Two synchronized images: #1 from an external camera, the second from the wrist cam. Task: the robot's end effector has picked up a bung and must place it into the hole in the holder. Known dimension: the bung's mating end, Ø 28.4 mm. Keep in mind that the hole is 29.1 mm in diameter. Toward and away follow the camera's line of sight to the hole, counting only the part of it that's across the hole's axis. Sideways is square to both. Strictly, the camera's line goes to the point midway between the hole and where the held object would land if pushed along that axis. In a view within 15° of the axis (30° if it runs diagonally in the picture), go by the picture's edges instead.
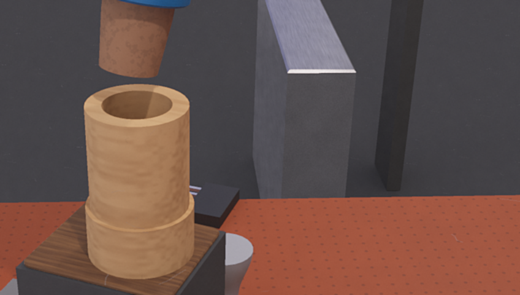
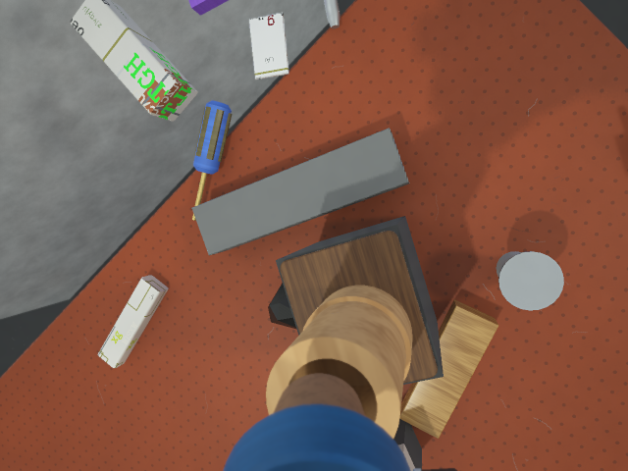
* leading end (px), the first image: (128, 68)
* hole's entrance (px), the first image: (137, 104)
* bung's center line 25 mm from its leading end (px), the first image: (138, 8)
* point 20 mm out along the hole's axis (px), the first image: (135, 58)
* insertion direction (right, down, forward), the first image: [-0.04, 0.89, 0.45]
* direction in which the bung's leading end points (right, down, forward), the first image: [-0.20, 0.93, 0.30]
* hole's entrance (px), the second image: (330, 403)
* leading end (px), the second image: (319, 413)
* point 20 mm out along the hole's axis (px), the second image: (314, 438)
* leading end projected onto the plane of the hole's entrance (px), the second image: (330, 390)
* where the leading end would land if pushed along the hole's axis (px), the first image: (129, 101)

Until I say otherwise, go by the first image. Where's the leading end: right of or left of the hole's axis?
left

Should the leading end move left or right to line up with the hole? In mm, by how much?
right, 3.0 mm

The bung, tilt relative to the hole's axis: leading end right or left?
left

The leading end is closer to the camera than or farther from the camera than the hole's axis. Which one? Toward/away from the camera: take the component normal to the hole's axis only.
farther

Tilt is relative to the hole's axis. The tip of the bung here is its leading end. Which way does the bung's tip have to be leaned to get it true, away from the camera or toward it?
Away

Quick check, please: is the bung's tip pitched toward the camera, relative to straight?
Yes
